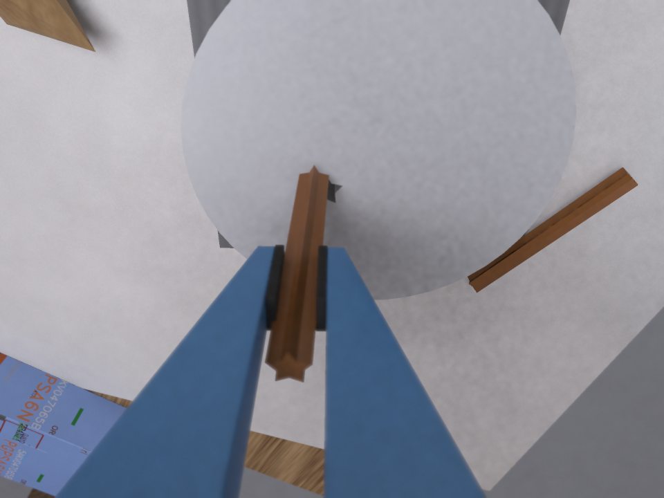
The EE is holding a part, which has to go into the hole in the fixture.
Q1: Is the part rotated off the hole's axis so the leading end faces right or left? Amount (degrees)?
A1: Right, 2.1°
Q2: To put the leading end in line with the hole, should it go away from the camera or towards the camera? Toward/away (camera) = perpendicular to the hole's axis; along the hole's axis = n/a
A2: Away
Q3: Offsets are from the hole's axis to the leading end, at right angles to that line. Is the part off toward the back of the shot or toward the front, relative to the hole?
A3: Toward the front
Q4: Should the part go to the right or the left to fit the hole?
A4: It should go to the right.
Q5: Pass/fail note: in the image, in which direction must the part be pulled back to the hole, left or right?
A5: Right
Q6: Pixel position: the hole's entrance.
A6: (325, 190)
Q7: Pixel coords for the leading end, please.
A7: (314, 178)
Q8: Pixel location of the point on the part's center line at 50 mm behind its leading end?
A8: (302, 270)
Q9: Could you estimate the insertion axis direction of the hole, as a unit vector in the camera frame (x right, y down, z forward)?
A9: [-0.01, -0.59, 0.80]
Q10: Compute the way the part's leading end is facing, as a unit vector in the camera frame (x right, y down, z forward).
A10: [0.03, -0.59, 0.80]
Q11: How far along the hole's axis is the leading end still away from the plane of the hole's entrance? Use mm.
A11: 0 mm
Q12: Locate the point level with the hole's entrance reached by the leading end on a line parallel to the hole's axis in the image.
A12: (314, 177)
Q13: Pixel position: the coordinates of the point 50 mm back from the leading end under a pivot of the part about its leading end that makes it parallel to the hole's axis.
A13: (308, 270)
